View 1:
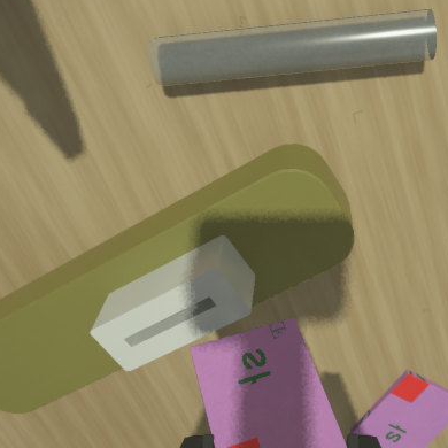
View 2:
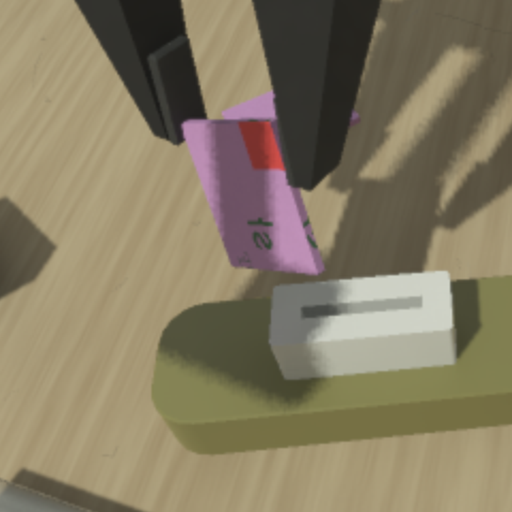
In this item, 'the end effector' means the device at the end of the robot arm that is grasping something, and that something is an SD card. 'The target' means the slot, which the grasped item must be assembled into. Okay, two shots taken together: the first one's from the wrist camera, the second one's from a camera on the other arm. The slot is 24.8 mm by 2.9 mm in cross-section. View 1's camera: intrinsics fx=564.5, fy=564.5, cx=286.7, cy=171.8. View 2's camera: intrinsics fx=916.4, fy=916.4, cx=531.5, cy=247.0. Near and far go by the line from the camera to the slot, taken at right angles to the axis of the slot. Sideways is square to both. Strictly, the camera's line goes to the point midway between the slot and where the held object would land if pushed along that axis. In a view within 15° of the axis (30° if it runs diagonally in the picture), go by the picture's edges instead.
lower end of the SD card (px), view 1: [243, 333]

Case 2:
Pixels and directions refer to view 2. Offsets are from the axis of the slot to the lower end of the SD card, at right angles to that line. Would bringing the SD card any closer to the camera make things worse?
No

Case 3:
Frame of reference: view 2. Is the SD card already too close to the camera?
No

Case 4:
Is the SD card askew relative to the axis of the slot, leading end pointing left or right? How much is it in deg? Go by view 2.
0°
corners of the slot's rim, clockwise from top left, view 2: [300, 306], [421, 295], [422, 307], [300, 318]

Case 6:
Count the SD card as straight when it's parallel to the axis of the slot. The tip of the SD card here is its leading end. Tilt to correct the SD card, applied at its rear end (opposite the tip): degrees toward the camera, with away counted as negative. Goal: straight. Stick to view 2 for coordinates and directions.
29°

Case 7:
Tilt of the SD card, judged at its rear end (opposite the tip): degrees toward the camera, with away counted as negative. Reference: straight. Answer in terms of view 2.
-29°
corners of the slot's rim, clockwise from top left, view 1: [123, 339], [209, 296], [216, 305], [131, 347]
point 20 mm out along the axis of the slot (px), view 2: [346, 248]
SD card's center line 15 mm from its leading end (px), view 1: [264, 397]
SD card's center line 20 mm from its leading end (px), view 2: [246, 178]
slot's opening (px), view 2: [361, 307]
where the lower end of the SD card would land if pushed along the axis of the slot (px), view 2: [283, 284]

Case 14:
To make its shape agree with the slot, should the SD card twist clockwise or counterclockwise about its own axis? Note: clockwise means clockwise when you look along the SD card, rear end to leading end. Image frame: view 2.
counterclockwise
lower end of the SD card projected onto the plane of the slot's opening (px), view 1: [245, 317]
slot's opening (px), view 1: [169, 322]
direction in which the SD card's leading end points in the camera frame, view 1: [-0.33, -0.68, 0.65]
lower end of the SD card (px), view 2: [277, 268]
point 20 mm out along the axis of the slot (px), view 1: [148, 389]
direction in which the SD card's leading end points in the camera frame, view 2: [0.18, 0.89, 0.42]

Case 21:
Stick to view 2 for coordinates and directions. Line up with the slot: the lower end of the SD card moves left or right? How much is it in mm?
13.7 mm right

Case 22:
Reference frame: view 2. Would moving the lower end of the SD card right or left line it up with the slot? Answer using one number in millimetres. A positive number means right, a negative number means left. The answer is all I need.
13.7
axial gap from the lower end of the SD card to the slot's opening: 5.5 mm

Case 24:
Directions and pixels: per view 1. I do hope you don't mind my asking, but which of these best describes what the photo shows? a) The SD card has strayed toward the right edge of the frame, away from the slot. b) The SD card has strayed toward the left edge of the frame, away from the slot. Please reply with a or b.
a

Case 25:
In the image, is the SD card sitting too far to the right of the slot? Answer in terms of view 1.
Yes
